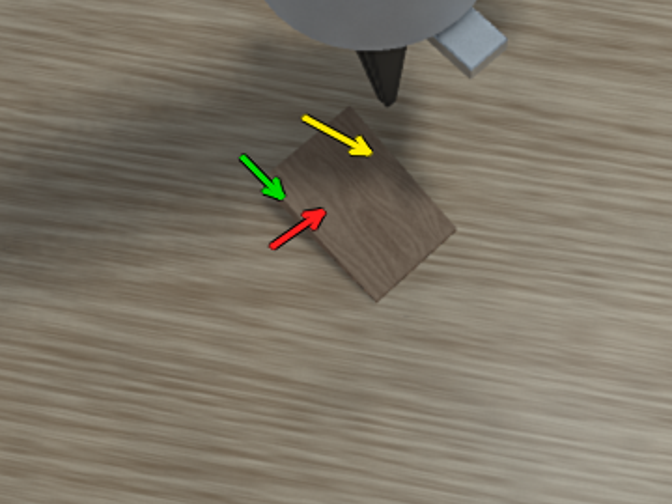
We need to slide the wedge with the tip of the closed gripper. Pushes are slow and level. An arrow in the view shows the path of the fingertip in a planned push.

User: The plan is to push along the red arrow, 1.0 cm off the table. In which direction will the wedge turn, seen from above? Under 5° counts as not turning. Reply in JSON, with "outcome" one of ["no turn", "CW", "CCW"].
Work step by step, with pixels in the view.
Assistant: The push goes from (272, 246) to (321, 212).
In the view, it goes mostly right.
The center of mass is at (350, 194).
The push's line passes through the center of mass.
Pushing right, through the center of mass, slides it with almost no turn.
Answer: {"outcome": "no turn"}
